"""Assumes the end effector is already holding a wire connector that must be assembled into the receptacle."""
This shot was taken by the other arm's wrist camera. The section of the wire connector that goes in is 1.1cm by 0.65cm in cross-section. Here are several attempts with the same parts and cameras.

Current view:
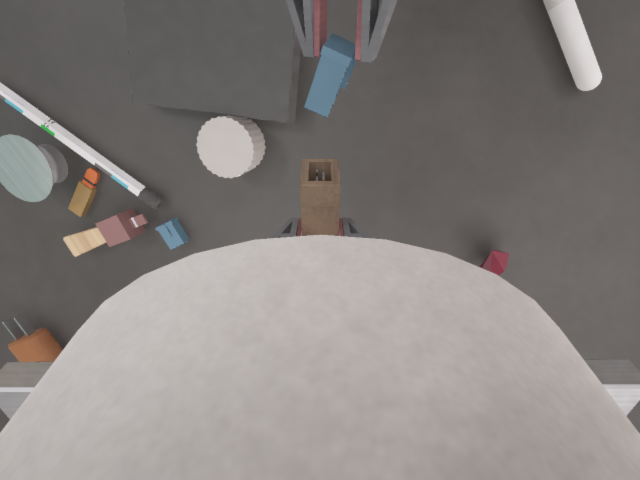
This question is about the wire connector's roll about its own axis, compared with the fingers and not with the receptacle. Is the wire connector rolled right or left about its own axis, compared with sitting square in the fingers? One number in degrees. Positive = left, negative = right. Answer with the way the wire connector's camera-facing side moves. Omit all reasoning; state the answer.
-9

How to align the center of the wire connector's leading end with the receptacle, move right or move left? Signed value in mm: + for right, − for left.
0

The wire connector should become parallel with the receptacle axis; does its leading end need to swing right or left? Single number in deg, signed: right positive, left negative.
20

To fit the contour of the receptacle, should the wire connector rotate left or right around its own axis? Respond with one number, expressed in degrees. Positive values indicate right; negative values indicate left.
11

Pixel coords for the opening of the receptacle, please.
[320, 171]

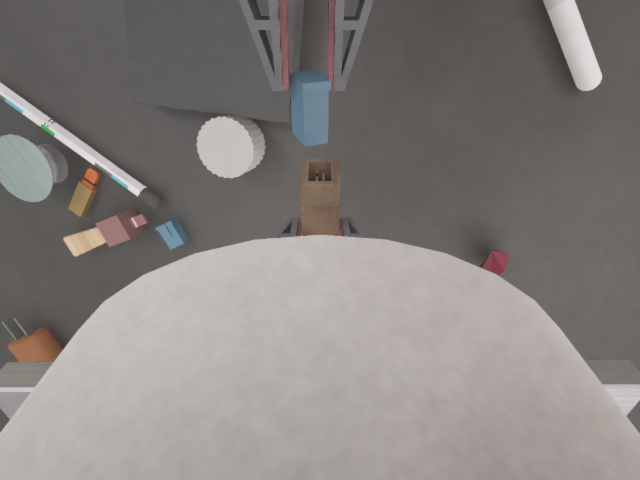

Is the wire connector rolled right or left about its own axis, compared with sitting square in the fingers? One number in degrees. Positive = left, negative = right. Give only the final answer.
-20

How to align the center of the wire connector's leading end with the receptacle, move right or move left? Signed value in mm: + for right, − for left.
3

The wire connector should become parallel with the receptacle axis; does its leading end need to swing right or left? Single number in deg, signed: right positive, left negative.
0

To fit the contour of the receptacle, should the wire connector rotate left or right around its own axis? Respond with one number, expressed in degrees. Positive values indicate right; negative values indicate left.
-20

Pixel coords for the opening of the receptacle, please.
[320, 171]

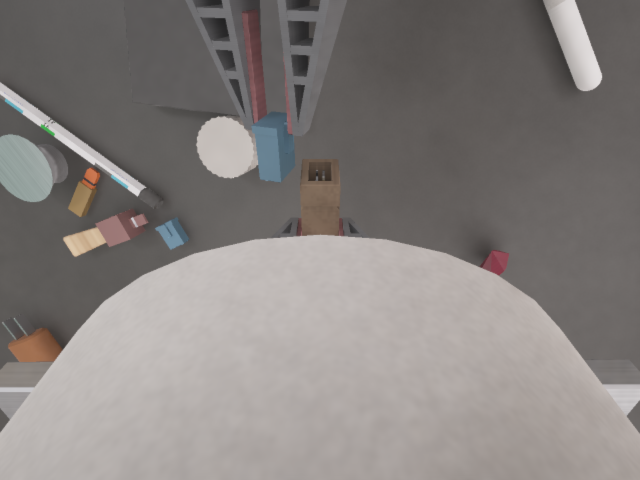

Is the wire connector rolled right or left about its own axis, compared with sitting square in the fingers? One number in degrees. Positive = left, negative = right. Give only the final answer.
0

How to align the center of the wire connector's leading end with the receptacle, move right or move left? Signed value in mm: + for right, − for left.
12

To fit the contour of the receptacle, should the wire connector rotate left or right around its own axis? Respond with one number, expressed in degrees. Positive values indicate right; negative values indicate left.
18

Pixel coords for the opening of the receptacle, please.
[320, 171]

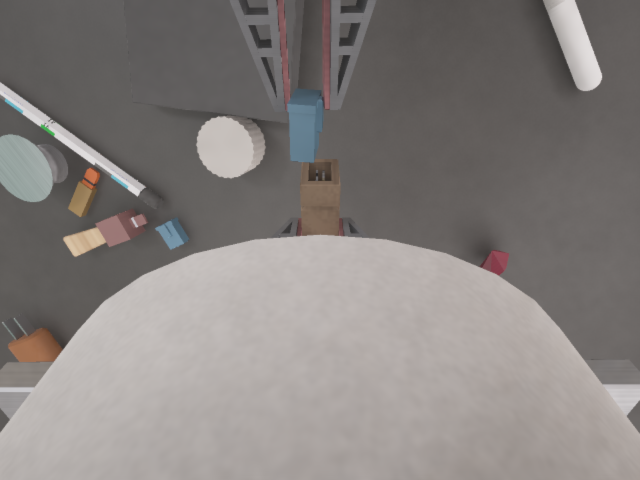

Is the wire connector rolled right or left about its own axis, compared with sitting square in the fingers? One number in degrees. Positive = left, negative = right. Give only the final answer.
11

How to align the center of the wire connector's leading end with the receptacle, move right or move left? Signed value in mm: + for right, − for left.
4

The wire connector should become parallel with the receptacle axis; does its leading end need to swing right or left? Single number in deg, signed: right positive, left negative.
2

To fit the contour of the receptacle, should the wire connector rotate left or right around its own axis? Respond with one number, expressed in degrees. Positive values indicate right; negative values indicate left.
7

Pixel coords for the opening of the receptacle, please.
[320, 171]
